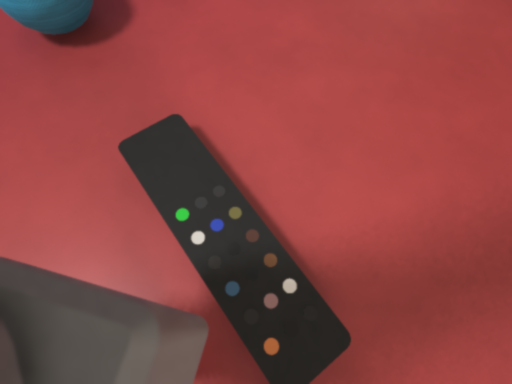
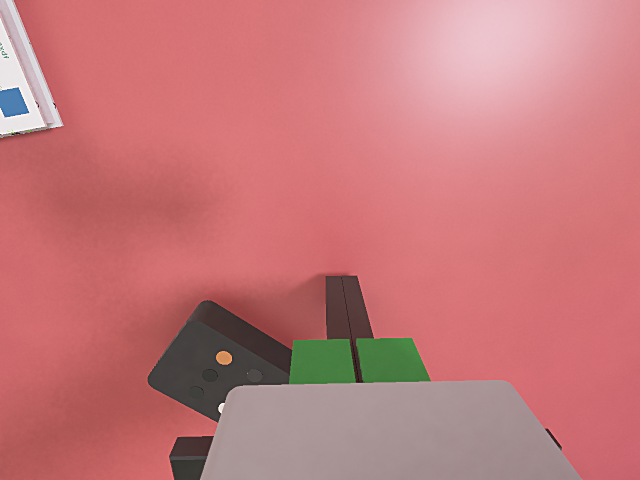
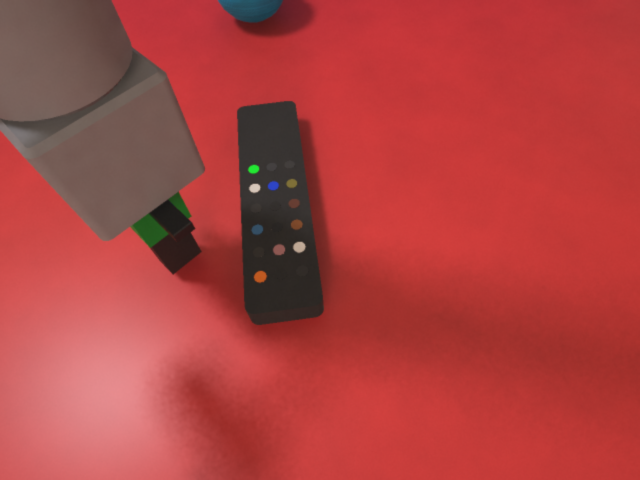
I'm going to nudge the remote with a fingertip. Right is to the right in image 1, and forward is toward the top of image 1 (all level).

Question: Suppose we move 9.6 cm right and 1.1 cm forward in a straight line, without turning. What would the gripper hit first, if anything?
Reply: The remote
